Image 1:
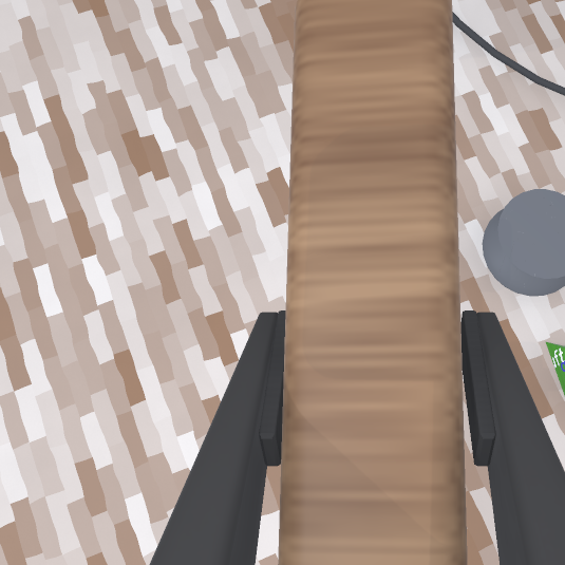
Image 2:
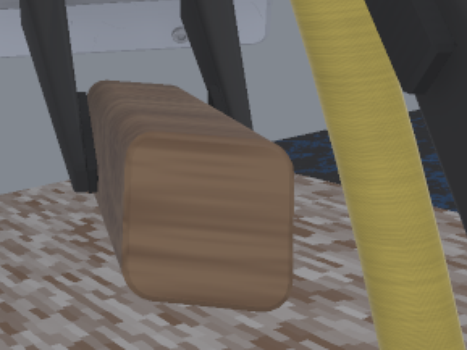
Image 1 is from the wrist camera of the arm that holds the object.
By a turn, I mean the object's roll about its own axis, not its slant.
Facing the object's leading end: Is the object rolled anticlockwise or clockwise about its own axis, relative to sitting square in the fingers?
clockwise
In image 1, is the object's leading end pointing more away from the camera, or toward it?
away
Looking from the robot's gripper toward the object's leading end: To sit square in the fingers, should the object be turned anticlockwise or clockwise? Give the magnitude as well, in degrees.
clockwise, 7°
